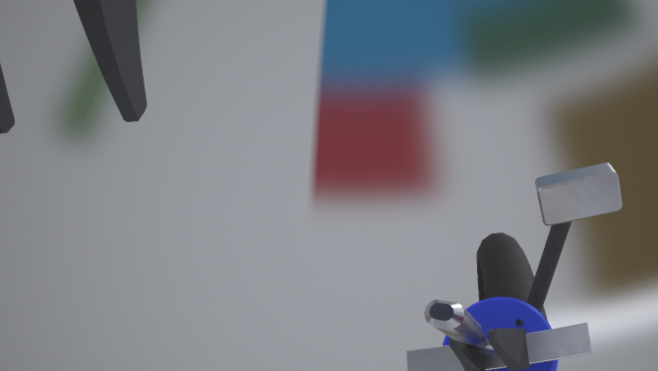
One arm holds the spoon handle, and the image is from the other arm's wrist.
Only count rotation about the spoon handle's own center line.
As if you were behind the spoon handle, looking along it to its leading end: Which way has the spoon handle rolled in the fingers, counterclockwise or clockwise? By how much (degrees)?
17 deg counterclockwise
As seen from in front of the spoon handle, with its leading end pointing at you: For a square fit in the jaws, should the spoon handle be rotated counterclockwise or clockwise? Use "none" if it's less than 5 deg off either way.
counterclockwise
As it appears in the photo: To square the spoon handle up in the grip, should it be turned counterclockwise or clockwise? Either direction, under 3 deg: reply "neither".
counterclockwise
